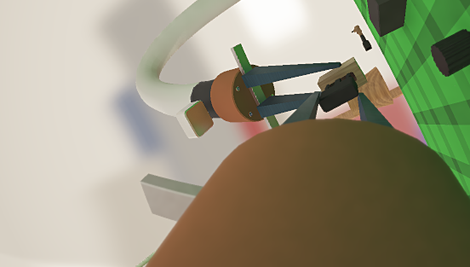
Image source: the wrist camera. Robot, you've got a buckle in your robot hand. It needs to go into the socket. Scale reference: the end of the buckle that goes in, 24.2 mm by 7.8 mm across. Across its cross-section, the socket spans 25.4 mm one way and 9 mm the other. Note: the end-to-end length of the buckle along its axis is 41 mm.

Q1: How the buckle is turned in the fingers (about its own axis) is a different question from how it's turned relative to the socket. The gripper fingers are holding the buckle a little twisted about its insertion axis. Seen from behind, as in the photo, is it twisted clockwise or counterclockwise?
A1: Counterclockwise

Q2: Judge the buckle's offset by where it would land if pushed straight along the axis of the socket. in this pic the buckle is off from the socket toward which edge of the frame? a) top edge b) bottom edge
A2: a

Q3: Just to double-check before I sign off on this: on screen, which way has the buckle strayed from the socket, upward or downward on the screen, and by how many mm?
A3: Upward, 1.8 mm
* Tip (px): (339,82)
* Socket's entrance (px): (342,83)
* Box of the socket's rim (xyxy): [327, 71, 357, 94]
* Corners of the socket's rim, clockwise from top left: (327,86), (352,71), (357,80), (332,94)
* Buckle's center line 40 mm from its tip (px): (338,98)
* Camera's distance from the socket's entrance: 22.7 cm
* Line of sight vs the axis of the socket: 14.6°
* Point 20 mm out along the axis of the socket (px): (342,89)

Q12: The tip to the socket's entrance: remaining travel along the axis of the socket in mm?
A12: Hard to tell when looking along the axis: about 0 to 23 mm. A side view would help.
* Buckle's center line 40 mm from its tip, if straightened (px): (339,97)
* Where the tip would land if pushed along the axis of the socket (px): (339,81)
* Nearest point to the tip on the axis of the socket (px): (342,85)
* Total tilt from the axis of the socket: 1.1°
